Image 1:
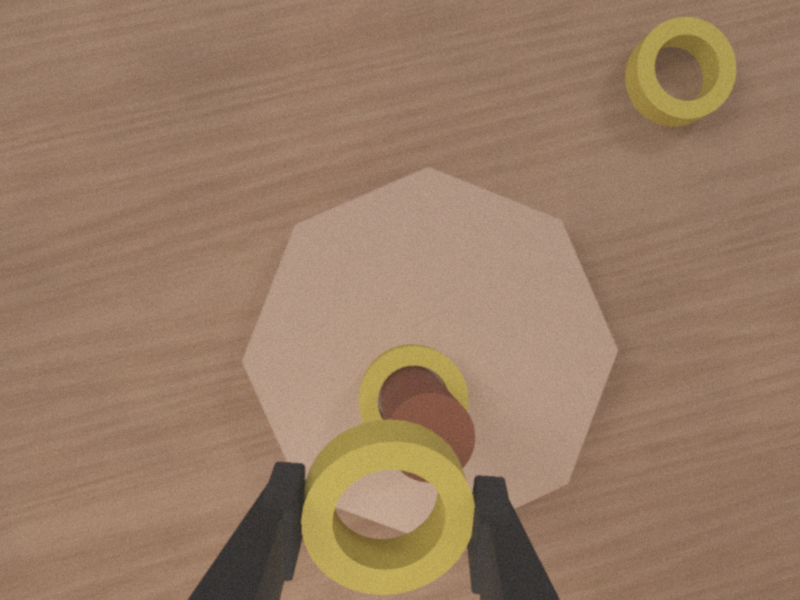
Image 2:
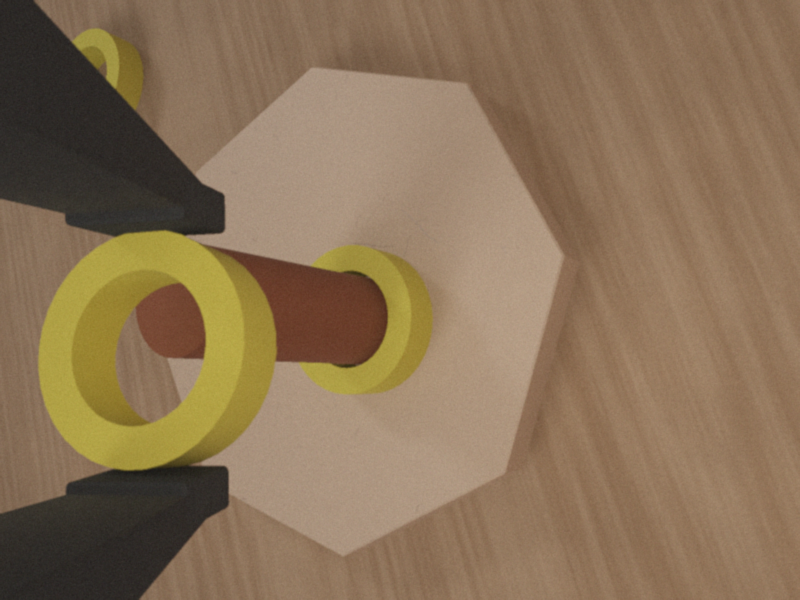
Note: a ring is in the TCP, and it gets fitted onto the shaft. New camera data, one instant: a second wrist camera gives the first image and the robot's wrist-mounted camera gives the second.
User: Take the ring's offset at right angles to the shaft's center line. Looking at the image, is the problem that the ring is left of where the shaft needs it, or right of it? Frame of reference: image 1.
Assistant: It's left of it.
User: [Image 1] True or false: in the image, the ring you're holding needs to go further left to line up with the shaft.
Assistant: False
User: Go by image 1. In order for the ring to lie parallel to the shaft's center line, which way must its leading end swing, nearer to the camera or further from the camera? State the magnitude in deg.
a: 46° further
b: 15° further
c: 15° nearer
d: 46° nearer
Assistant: b
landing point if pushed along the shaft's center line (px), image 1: [384, 481]
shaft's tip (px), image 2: [175, 298]
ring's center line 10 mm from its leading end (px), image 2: [139, 347]
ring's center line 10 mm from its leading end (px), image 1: [389, 519]
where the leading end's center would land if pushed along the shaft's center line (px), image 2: [217, 355]
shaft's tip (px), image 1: [430, 437]
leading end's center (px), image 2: [176, 353]
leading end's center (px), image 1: [385, 493]
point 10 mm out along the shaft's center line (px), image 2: [130, 293]
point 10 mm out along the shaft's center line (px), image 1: [435, 447]
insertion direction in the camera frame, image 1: [-0.05, 0.00, 1.00]
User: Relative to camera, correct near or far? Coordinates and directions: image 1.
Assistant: Near
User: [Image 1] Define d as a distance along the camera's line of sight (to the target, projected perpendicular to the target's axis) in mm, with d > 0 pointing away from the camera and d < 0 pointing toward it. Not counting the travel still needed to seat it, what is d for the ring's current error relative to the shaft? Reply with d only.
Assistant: 7
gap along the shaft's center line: 0.009 m
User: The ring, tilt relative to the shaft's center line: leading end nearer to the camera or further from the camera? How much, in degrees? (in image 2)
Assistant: 14° further
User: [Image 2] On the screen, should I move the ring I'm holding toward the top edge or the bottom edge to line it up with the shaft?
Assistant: top
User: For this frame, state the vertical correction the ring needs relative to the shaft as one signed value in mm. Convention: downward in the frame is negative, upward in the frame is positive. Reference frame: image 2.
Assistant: +10 mm
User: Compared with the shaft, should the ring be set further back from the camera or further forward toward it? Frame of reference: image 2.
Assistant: Further back
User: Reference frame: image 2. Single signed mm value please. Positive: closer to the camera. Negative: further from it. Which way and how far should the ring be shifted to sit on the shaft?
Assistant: -12
